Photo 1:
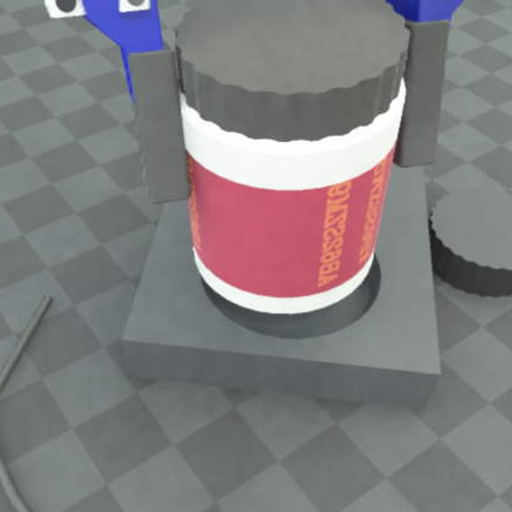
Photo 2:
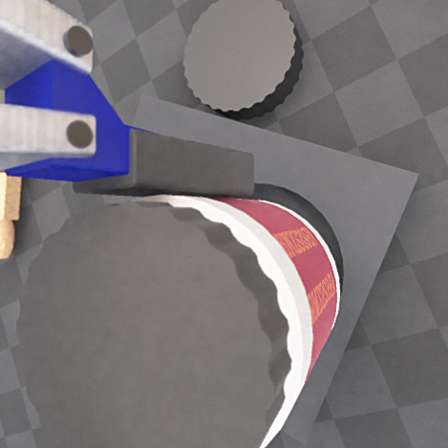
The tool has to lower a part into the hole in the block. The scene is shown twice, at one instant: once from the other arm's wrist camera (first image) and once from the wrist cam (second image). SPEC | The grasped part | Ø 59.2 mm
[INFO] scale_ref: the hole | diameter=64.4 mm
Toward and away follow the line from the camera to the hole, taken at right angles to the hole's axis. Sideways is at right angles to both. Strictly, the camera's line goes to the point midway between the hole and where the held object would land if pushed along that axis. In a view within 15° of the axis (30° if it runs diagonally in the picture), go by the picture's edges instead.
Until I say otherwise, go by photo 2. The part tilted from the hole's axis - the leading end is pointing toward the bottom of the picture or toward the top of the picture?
Up
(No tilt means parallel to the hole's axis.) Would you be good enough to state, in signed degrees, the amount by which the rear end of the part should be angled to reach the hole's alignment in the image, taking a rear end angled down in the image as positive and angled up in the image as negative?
-2°
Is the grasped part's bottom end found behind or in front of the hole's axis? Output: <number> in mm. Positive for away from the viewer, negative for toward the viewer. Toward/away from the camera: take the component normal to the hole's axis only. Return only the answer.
-1.1
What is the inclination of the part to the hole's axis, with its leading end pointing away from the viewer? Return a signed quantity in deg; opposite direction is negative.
-1
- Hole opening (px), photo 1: [290, 267]
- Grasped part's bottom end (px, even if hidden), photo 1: [282, 249]
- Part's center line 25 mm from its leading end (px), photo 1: [284, 190]
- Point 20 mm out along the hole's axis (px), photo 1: [294, 225]
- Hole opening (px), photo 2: [253, 268]
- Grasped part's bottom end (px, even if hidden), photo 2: [251, 285]
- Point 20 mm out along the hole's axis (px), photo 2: [235, 274]
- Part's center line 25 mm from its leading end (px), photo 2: [223, 300]
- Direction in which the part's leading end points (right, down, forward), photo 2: [0.43, -0.04, 0.90]
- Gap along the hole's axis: 12.6 mm
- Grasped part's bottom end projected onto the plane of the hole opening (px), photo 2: [261, 280]
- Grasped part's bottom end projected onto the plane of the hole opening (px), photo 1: [280, 275]
